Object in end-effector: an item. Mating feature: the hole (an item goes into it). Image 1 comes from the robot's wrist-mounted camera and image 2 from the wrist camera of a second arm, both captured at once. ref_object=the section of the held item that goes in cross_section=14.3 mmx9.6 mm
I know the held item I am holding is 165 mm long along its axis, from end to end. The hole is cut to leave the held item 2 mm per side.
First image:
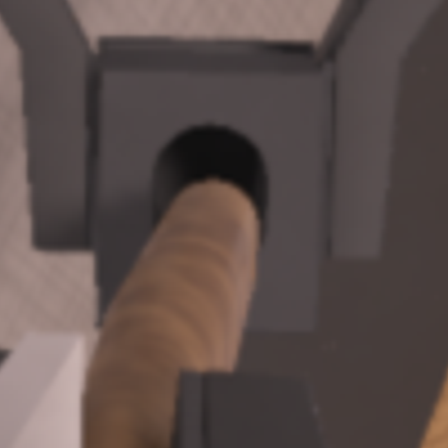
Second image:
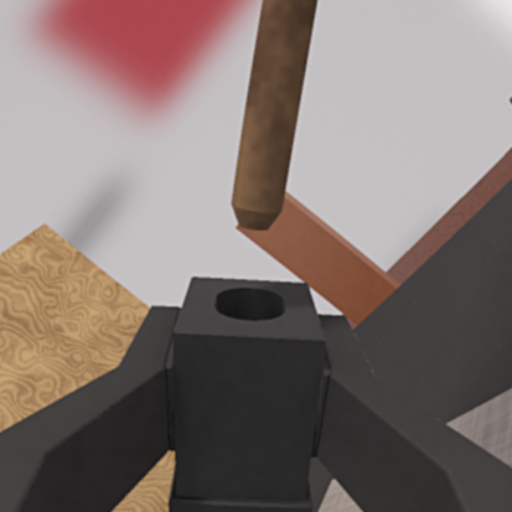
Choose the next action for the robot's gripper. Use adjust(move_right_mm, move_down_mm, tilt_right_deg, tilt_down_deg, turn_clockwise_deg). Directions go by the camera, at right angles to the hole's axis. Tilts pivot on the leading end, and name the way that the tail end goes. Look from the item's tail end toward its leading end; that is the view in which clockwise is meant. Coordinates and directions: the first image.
adjust(-0.1, -2.4, 5, 0, -1)
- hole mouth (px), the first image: [209, 202]
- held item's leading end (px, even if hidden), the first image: [213, 242]
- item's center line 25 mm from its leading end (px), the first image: [197, 282]
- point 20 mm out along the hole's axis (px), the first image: [213, 228]
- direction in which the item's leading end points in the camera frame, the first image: [0.04, -0.27, 0.96]
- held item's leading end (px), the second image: [253, 225]
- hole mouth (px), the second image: [250, 303]
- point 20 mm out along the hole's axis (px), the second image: [256, 200]
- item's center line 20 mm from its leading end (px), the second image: [269, 120]
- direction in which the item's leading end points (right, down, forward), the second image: [-0.16, 0.91, 0.39]
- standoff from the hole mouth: 14.9 mm
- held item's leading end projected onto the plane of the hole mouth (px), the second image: [248, 298]
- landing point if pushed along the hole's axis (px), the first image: [210, 222]

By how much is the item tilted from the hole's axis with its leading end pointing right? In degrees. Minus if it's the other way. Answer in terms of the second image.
-5
